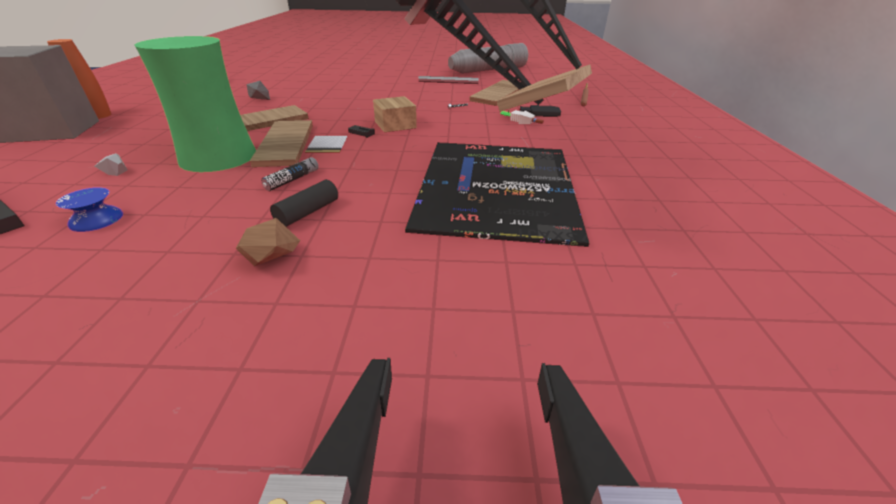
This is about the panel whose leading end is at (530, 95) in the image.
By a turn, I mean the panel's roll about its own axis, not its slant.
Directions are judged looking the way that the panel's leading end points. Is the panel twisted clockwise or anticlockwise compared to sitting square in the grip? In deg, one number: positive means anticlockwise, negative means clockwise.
26
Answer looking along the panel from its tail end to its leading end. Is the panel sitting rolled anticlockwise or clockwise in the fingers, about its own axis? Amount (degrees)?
anticlockwise, 26 deg
